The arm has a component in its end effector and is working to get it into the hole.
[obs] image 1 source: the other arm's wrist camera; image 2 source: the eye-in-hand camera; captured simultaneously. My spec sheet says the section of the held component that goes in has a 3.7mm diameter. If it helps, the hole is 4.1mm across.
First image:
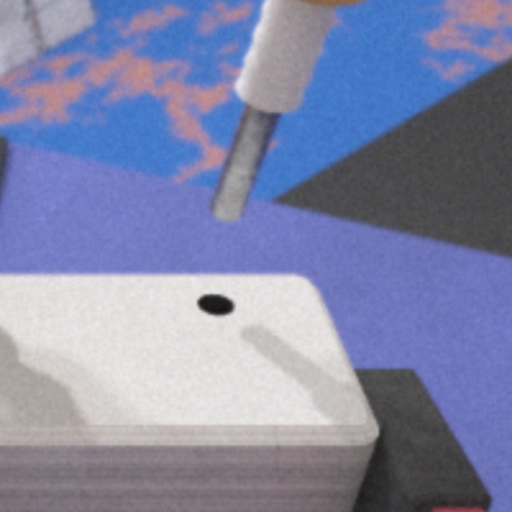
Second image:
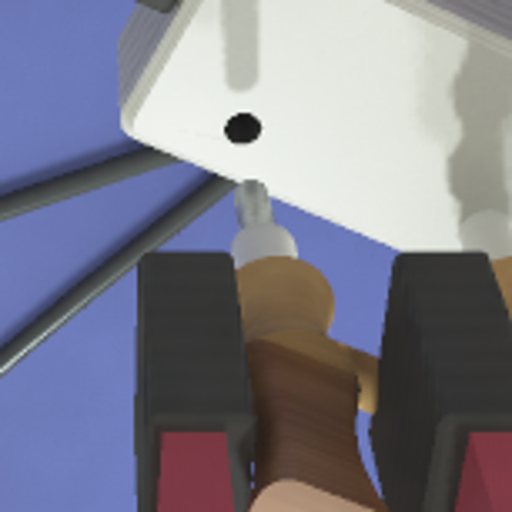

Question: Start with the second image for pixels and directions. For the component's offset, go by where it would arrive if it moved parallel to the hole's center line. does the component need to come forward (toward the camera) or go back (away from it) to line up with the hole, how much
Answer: forward, 1.5 mm
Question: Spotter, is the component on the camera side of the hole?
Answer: No
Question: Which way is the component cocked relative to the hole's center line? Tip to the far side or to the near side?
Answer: far side
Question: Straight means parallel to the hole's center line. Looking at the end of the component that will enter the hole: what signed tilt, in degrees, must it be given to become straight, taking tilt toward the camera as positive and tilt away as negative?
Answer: 10°
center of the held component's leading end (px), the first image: [225, 210]
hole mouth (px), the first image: [215, 304]
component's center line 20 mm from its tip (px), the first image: [287, 43]
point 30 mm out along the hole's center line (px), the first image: [270, 45]
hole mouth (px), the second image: [243, 129]
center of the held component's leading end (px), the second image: [250, 194]
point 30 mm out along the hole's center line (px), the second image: [268, 285]
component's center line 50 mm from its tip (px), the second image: [303, 440]
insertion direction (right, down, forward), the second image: [0.01, -0.60, 0.80]
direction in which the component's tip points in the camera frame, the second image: [0.03, -0.46, 0.89]
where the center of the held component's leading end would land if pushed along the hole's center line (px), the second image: [242, 141]
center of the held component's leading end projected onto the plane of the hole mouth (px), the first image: [207, 297]
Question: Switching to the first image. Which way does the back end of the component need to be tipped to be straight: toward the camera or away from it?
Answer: The back end needs to be tipped away from the camera.
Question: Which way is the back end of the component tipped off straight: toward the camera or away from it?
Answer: The back end is tipped toward the camera.
